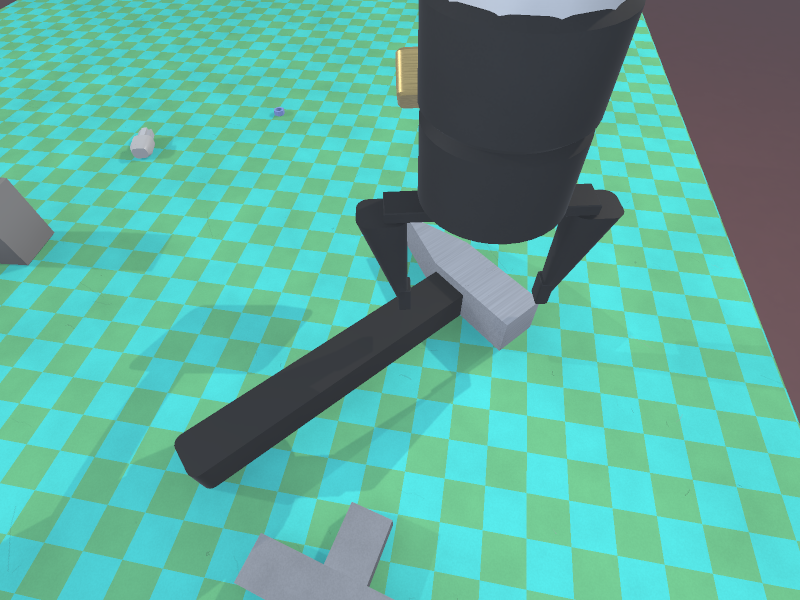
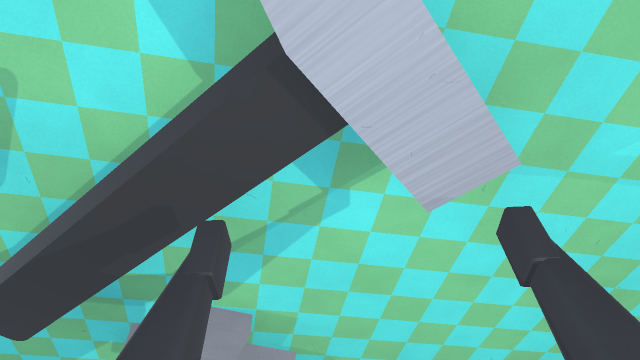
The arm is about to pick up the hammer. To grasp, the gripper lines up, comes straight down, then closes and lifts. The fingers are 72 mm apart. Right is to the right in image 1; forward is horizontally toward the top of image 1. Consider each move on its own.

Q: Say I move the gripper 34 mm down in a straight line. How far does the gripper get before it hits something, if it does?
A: About 15 mm

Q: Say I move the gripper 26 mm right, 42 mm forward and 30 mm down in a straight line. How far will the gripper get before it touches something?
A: About 42 mm

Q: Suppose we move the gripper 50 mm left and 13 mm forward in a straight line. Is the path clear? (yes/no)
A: yes
